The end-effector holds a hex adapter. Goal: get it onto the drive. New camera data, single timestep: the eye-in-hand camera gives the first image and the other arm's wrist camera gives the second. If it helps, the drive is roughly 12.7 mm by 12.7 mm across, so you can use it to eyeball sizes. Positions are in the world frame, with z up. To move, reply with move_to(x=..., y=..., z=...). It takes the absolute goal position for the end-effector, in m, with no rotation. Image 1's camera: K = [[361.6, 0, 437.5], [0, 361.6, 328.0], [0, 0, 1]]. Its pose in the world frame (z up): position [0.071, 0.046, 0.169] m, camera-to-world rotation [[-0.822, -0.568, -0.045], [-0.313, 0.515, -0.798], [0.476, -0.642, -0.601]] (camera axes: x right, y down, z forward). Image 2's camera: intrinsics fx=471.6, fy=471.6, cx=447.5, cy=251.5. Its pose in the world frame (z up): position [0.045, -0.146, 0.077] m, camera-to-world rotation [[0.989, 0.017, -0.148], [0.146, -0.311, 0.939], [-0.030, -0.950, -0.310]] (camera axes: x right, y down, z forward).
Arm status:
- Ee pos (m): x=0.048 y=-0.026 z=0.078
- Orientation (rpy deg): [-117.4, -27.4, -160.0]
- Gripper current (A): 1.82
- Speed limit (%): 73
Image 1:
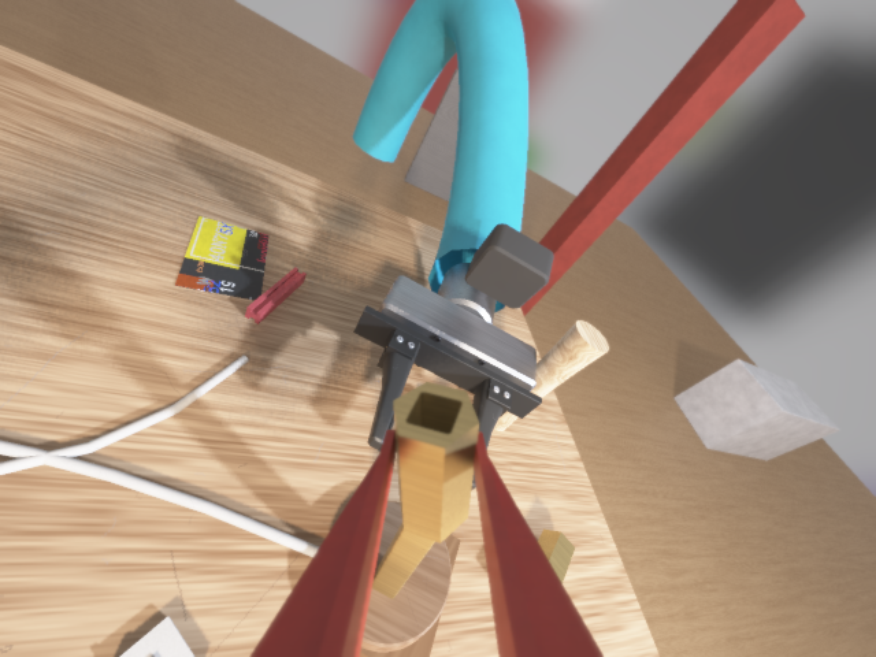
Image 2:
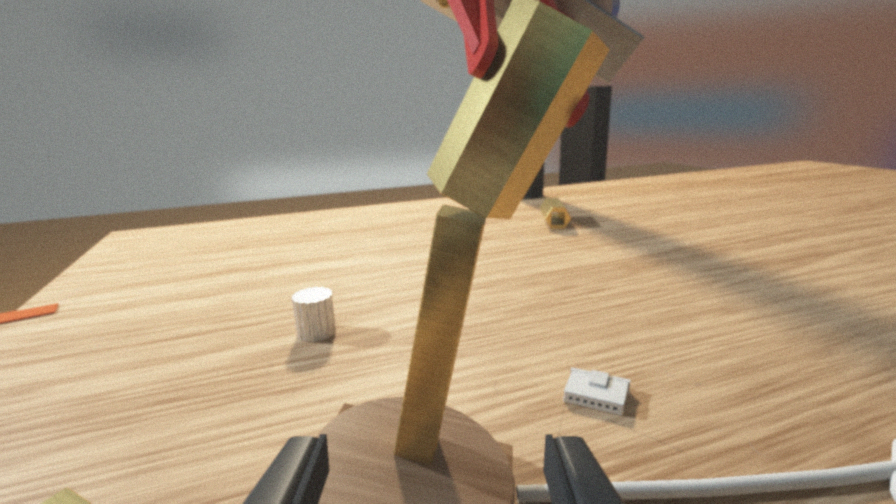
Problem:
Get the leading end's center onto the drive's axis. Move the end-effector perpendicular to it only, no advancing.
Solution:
move_to(x=0.048, y=-0.028, z=0.078)
